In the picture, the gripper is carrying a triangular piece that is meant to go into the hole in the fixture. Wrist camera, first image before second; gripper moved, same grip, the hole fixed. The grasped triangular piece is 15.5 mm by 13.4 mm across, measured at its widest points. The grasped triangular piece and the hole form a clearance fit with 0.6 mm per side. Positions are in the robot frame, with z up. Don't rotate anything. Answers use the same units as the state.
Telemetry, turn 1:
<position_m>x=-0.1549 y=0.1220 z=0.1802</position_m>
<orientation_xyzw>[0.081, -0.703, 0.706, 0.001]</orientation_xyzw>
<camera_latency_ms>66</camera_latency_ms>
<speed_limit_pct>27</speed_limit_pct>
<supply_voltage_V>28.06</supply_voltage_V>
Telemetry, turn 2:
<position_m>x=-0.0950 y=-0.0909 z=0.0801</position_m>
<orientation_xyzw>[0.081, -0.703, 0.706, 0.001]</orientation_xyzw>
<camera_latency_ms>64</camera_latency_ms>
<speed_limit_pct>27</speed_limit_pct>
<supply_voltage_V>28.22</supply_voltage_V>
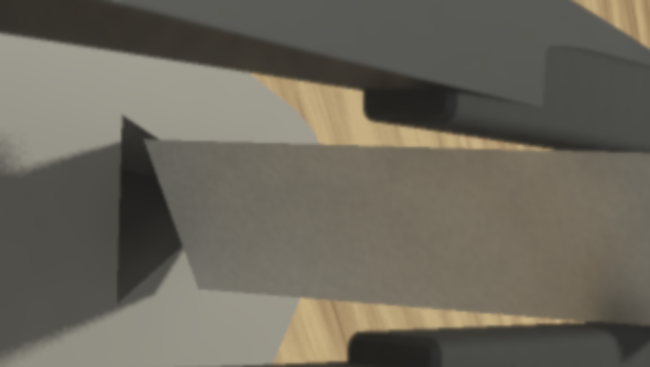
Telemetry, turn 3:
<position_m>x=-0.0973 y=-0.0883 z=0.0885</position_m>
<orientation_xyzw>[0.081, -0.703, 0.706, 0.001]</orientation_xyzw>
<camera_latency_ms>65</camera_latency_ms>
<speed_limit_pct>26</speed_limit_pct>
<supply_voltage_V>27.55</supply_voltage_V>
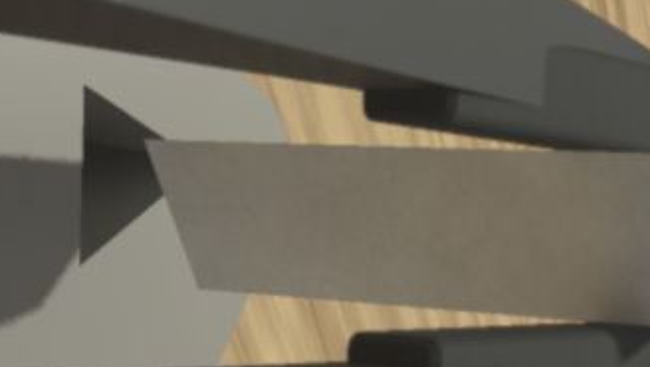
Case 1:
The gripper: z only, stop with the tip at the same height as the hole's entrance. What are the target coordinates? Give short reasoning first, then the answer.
Now at x=-0.0973 y=-0.0883 z=0.0885
Move by x=0.0000 y=0.0000 z=-0.0106
x: -0.0973 + 0.0000 = -0.0973
y: -0.0883 + 0.0000 = -0.0883
z: 0.0885 - 0.0106 = 0.0779
Final answer: x=-0.0973 y=-0.0883 z=0.0779

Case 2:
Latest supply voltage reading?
27.55 V

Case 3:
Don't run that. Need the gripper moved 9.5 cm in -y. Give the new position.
x=-0.0973 y=-0.1833 z=0.0885
